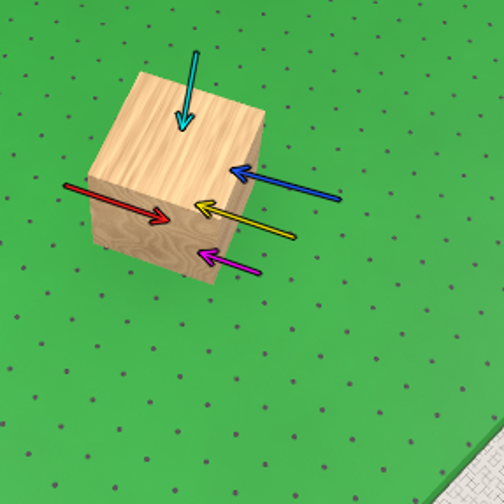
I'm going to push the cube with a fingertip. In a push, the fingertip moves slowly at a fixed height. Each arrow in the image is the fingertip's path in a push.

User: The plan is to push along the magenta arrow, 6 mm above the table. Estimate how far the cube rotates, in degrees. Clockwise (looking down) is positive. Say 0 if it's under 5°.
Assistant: 26
